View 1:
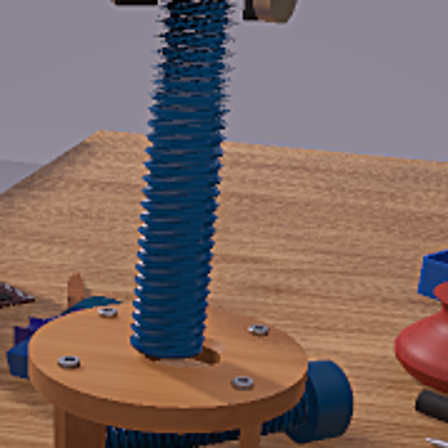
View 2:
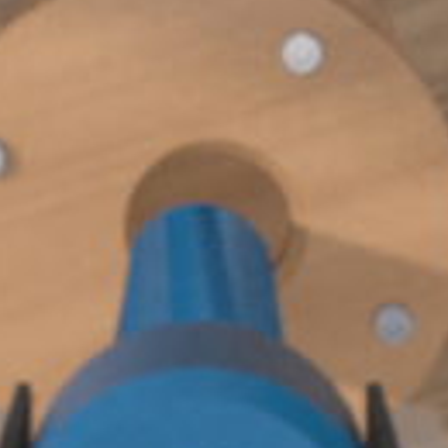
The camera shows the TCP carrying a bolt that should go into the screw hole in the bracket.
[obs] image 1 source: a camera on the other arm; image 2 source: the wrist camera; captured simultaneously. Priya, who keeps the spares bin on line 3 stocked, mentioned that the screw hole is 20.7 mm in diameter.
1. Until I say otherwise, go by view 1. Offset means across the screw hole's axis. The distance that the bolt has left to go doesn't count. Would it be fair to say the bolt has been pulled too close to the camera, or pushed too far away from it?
pulled
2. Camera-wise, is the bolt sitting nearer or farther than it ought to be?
nearer
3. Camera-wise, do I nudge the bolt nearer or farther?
farther
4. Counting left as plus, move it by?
-4.5 mm
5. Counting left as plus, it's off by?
4.5 mm
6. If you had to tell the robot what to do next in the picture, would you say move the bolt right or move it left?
I'd say move it right.
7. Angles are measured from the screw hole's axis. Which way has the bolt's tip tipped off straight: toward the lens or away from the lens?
Toward the lens, by 3°.
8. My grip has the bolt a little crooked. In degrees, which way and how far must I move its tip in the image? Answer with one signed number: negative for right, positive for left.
-2°
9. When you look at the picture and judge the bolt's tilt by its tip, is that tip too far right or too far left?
The tip is too far left.
